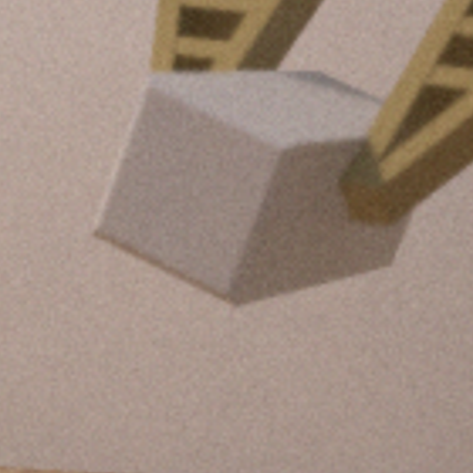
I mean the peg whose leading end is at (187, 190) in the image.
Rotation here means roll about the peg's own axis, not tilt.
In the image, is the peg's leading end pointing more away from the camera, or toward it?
toward
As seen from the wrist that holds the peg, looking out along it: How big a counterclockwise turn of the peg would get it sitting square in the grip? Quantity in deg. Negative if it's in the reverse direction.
-17
